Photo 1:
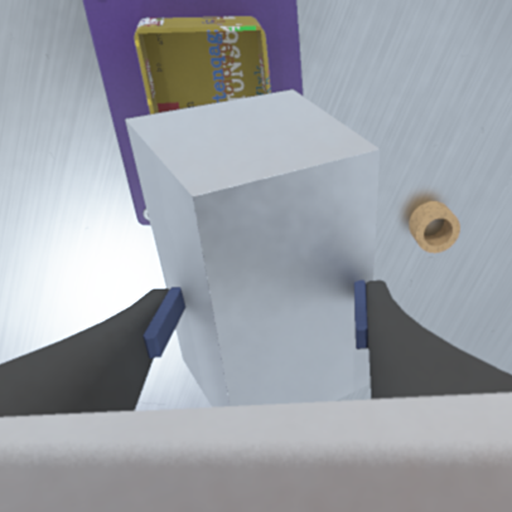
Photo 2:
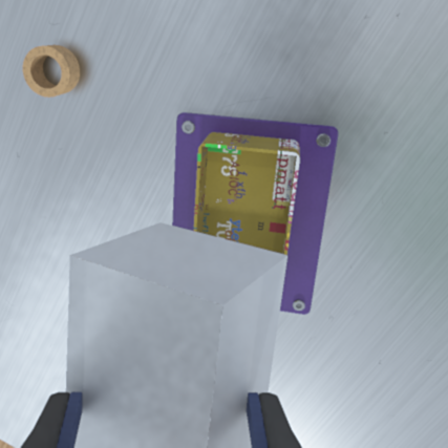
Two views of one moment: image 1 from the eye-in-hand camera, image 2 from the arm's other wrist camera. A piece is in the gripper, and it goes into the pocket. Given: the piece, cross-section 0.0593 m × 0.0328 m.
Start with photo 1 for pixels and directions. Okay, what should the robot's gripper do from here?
Swing the piece's rear end 19 degrees to the left and 7 degrees nearer to the camera, pivoting on its leading end. Shift the piece 0.001 m further from the camera. Then push it straight in.
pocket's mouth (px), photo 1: (216, 134)
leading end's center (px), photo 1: (233, 235)
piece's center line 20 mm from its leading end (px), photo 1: (275, 283)
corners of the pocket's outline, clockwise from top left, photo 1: (137, 33), (260, 30), (279, 216), (177, 226)
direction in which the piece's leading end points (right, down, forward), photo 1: [-0.59, -0.55, 0.59]
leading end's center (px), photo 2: (207, 353)
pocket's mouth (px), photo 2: (241, 228)
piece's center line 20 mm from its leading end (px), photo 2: (161, 395)
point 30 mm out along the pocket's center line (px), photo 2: (231, 263)
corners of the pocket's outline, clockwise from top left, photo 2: (201, 146), (296, 155), (277, 303), (192, 290)
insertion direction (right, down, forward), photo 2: [0.17, -0.34, 0.93]
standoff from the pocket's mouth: 0.077 m
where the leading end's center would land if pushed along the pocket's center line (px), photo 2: (240, 230)
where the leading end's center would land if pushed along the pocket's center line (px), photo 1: (217, 132)

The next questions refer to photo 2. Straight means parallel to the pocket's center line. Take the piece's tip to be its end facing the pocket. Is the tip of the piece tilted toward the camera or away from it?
away

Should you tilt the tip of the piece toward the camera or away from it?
toward
